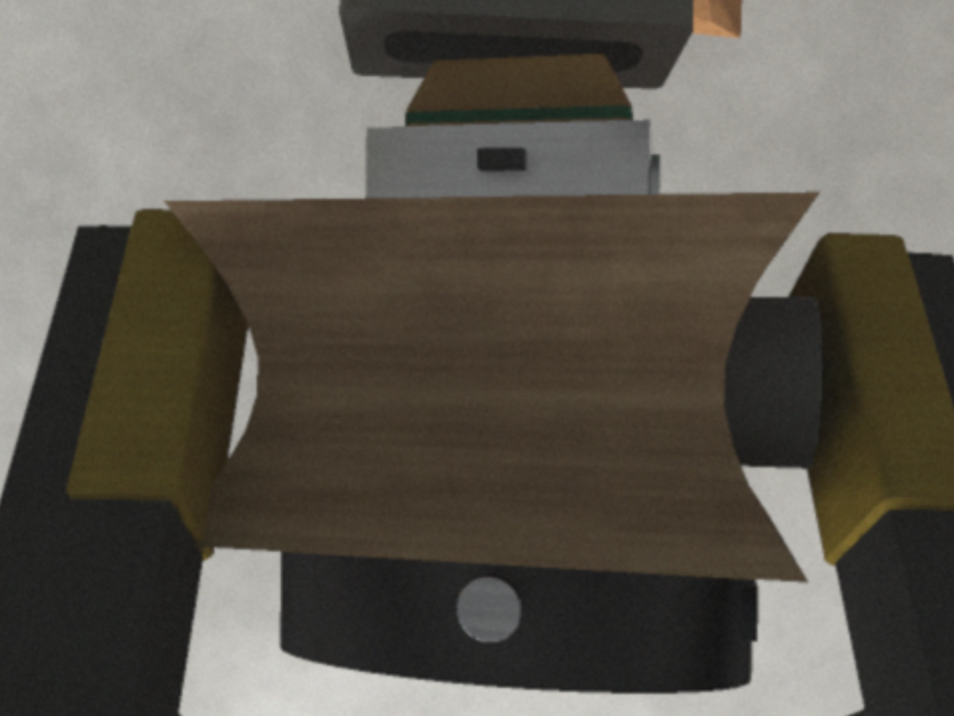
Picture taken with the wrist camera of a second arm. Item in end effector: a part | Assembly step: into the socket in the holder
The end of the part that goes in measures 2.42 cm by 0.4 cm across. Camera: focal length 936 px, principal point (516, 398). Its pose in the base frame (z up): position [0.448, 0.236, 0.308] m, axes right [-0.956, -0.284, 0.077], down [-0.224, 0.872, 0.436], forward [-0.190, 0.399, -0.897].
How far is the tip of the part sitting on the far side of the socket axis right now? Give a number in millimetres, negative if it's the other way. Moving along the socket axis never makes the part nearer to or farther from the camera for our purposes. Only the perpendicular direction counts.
+0.1
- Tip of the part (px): (518, 62)
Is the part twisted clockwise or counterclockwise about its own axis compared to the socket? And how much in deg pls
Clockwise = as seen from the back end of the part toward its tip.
Counterclockwise, 15 degrees
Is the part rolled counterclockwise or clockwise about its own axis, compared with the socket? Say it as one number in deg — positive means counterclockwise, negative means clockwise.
+15
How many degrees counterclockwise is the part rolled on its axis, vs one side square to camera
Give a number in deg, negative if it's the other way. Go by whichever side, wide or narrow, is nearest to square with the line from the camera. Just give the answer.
+11
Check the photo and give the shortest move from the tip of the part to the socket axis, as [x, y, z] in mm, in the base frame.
[0.6, 0.1, 0.1]
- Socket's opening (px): (513, 52)
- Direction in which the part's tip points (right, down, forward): [0.02, -1.00, -0.02]
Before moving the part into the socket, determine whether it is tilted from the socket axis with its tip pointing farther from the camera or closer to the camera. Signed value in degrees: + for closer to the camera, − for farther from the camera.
+7
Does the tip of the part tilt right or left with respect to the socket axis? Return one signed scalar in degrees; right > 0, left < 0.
0
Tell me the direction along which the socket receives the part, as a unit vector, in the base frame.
[0.19, -0.84, -0.51]
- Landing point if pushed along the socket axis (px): (519, 53)
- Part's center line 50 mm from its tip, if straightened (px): (512, 535)
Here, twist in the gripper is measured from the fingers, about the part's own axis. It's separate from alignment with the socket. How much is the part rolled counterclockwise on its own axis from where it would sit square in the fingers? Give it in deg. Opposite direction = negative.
+15
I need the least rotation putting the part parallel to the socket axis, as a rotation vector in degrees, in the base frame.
[6, 2, 0]
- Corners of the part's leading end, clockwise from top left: (430, 60), (604, 53), (607, 63), (438, 70)
